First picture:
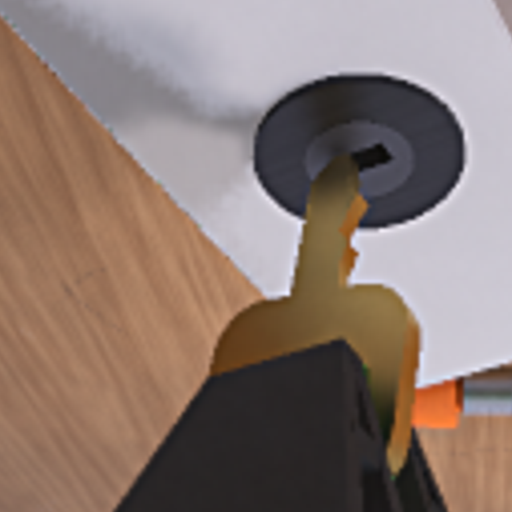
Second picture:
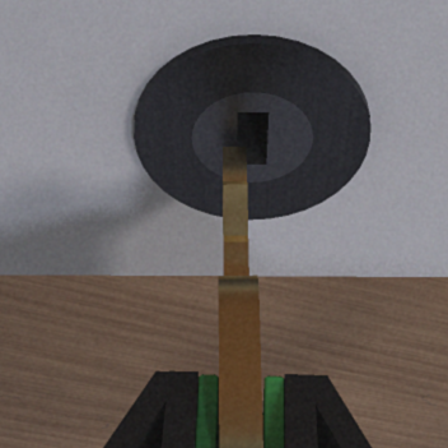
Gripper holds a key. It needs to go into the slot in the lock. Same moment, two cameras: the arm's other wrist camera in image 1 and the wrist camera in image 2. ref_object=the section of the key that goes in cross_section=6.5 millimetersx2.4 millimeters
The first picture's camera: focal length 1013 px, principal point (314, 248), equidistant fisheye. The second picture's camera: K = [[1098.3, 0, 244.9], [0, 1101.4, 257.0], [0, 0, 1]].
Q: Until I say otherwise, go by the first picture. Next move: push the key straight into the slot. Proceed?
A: No. Swing the key's back end 9 degrees to the right and 5 degrees toward the viewer, pivoting on its tip. Move the key 2 mm to the right and 1 mm away from the viewer. Then push it straight in.
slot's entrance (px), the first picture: (359, 161)
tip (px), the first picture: (346, 161)
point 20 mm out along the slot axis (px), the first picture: (363, 300)
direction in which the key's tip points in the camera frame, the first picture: [0.15, -0.81, 0.56]
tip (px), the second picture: (234, 152)
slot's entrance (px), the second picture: (252, 138)
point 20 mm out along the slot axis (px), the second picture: (255, 288)
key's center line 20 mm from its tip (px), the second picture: (236, 325)
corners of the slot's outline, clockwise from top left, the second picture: (237, 111), (268, 112), (266, 164), (236, 164)
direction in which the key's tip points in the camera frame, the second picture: [-0.02, -0.85, 0.52]
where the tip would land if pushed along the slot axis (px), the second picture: (234, 144)
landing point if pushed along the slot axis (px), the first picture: (345, 153)
